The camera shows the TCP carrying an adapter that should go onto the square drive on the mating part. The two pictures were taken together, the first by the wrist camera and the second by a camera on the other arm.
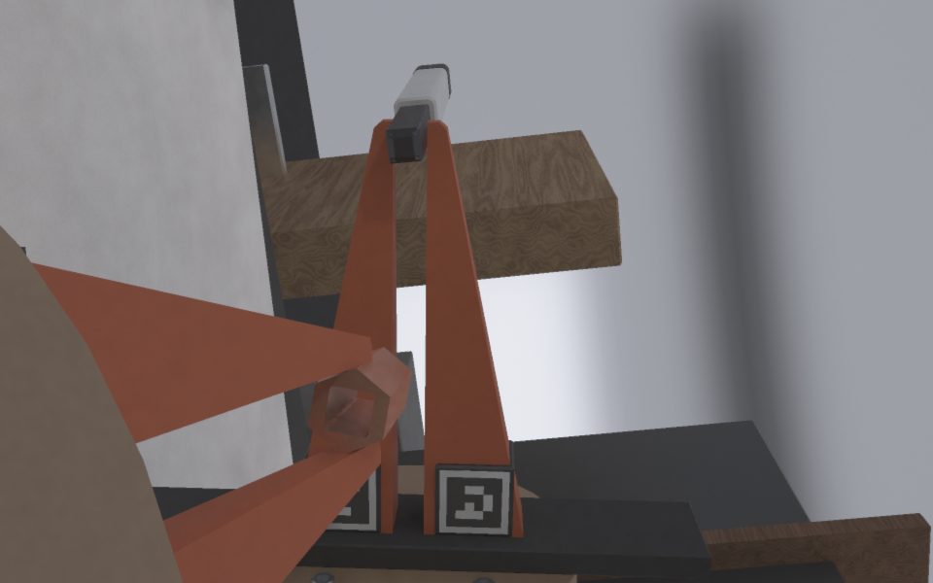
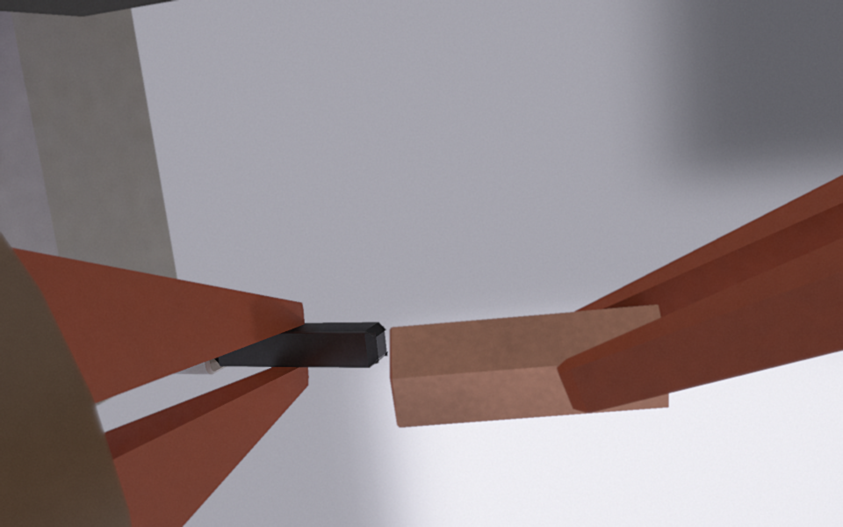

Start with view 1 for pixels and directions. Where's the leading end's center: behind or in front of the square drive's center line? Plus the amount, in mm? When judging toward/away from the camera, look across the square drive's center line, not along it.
behind, 37.9 mm
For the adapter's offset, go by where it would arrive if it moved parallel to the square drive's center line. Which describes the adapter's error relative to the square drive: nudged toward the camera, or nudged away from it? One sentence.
It's nudged away from the camera.
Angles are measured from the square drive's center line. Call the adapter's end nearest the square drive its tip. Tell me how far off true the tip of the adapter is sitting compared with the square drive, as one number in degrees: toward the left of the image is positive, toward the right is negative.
-7°
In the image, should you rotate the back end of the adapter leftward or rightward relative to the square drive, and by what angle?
Rightward, 7°
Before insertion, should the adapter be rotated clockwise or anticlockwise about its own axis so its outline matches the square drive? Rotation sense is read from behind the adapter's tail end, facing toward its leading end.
anticlockwise
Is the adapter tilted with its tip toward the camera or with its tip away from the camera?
It's tilted 15° with its tip away from the camera.
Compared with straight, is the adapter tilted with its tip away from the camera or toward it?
It's tilted with its tip away from the camera.
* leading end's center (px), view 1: [377, 382]
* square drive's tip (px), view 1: [403, 146]
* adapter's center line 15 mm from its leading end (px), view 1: [364, 395]
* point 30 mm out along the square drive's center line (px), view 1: [386, 184]
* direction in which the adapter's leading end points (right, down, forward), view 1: [0.04, -0.05, 1.00]
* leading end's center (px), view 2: [396, 375]
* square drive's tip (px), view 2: [381, 344]
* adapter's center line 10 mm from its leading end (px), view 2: [482, 369]
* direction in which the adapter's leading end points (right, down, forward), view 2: [-0.99, 0.09, 0.07]
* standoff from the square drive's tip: 18.9 mm
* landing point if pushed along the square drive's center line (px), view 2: [255, 374]
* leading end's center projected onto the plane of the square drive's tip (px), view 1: [388, 341]
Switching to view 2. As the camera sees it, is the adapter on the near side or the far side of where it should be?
the near side
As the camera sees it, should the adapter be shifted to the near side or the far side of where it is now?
the far side
